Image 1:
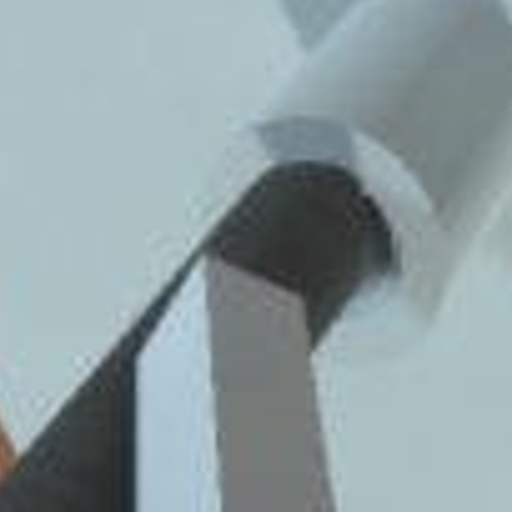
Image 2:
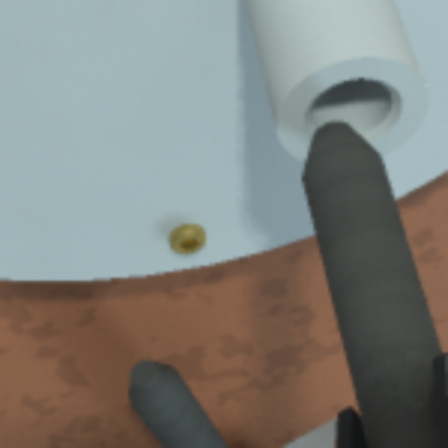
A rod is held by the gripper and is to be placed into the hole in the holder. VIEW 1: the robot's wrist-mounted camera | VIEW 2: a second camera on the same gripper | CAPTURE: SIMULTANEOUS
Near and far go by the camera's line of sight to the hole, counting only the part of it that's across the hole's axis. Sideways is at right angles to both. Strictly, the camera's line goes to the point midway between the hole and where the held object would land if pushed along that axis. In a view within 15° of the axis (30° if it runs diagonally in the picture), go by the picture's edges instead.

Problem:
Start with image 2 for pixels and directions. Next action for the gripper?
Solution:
Shift the rod 2.6 mm right and 1.9 mm closer to the camera. Then guide it straight in.
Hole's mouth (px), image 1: [322, 241]
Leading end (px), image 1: [333, 196]
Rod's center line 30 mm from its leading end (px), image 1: [152, 434]
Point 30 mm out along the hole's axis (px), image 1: [138, 492]
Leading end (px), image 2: [332, 135]
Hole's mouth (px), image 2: [353, 114]
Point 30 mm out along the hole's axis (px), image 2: [430, 363]
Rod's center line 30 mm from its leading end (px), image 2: [403, 387]
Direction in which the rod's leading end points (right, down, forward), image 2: [-0.23, -0.64, 0.73]
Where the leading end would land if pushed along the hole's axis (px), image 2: [332, 134]
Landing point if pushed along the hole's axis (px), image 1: [334, 195]

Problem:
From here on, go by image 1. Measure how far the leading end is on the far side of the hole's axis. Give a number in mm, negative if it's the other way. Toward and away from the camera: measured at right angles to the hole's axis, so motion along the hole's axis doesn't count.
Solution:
-3.1
